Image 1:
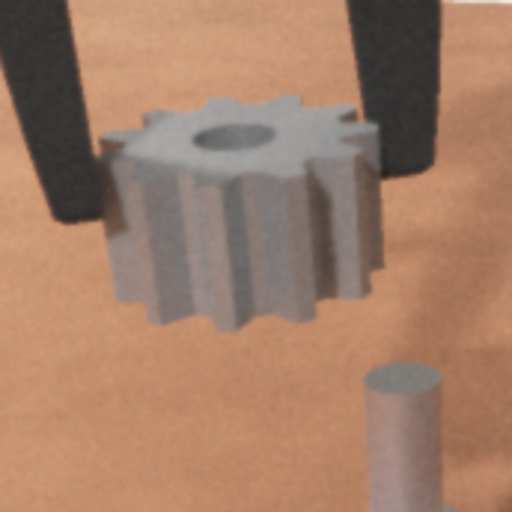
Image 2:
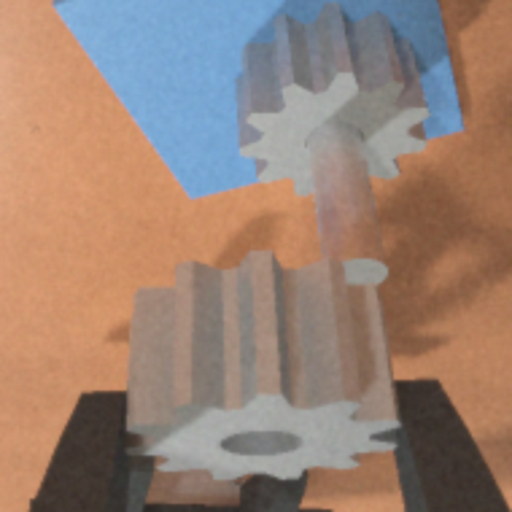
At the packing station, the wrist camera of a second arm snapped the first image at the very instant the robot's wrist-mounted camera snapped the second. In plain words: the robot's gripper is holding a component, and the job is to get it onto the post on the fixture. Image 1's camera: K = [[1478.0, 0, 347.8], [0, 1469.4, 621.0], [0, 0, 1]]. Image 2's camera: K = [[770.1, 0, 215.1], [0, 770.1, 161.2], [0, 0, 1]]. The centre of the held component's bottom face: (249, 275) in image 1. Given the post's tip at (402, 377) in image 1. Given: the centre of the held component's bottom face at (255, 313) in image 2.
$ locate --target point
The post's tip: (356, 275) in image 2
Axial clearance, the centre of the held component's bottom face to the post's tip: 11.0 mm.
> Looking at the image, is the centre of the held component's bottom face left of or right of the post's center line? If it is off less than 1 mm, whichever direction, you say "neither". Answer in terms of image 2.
left

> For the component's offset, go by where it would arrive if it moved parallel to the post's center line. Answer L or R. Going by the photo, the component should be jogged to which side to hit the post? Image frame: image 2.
R

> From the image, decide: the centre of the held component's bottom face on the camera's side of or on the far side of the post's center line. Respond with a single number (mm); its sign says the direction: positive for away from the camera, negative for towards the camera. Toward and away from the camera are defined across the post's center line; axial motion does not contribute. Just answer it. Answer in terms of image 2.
-12.4

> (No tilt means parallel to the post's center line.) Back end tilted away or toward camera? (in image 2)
away

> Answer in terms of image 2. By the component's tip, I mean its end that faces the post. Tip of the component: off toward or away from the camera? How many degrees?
Toward, 2°
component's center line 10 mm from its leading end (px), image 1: (240, 192)
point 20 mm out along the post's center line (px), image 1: (396, 211)
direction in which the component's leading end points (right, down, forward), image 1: [0.06, 0.81, 0.58]
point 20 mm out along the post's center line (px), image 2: (378, 407)
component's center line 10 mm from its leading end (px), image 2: (259, 389)
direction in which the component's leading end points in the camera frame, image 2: [-0.02, -0.80, 0.60]
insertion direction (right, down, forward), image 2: [-0.03, -0.78, 0.63]
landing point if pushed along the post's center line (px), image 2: (250, 240)
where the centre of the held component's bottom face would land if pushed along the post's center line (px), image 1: (257, 361)
